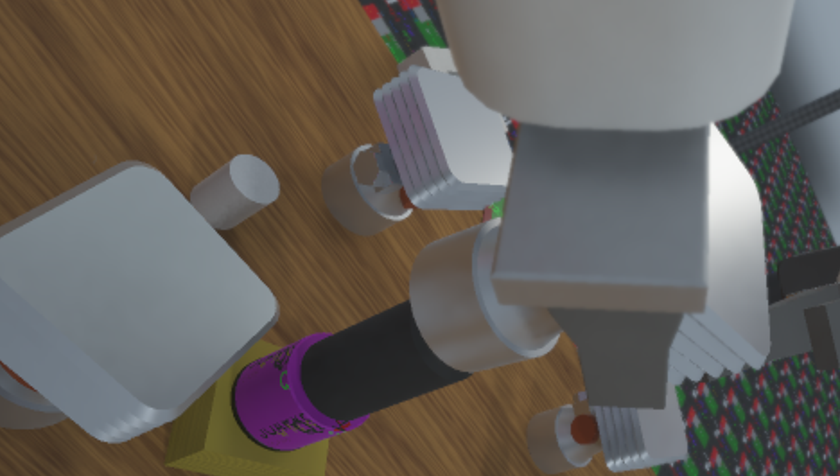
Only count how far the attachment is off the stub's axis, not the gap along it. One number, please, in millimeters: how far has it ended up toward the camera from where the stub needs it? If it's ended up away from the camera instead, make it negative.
+9.3 mm
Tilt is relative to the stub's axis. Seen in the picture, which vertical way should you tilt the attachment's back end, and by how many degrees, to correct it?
Up, 5°
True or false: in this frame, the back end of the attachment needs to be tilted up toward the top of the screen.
True
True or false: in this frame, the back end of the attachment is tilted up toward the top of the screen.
False
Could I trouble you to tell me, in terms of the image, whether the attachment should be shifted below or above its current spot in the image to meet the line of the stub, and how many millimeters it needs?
Below, 5.5 mm
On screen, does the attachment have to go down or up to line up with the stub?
Down
